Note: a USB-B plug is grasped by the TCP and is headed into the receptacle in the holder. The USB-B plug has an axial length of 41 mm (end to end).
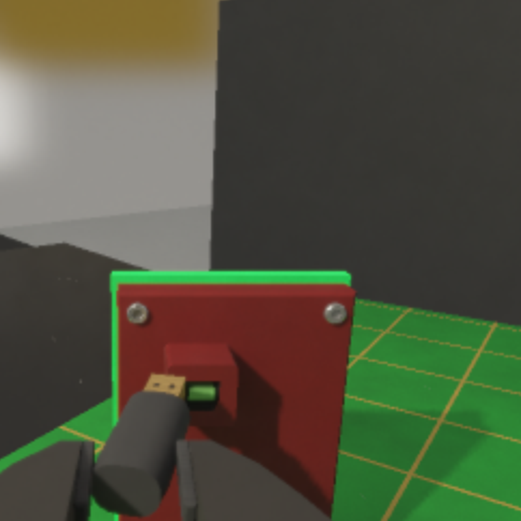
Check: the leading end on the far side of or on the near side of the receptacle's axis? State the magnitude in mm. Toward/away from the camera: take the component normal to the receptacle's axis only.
near side, 7 mm
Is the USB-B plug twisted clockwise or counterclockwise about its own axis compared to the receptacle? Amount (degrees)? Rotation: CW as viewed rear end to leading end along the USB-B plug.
0°
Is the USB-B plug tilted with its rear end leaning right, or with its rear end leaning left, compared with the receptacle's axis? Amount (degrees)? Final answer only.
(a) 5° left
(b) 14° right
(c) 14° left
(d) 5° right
c
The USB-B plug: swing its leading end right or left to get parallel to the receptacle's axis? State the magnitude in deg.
left, 14°
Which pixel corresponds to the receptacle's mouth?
(202, 396)
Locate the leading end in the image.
(168, 389)
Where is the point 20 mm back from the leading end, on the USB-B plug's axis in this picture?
(150, 431)
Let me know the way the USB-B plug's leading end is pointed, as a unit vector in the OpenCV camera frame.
[0.24, -0.30, 0.92]
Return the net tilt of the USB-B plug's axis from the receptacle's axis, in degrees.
14°
